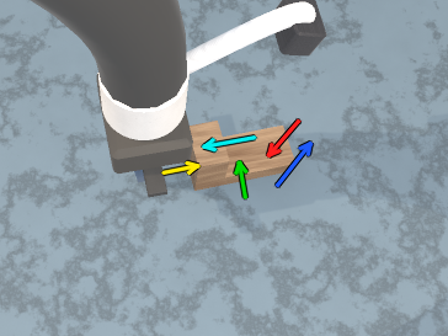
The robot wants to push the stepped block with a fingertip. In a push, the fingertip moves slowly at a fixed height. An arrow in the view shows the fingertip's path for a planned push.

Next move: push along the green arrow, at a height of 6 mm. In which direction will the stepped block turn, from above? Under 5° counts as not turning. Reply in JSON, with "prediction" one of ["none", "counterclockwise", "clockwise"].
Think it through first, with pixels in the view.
The push goes from [245, 197] to [239, 162].
In the view, it goes mostly up.
The center of mass is at [227, 155]. Projected to the push's height, it's at [225, 161].
The push's line passes right of the center of mass.
Pushing up, right of the center of mass, turns it counterclockwise.
Answer: {"prediction": "counterclockwise"}
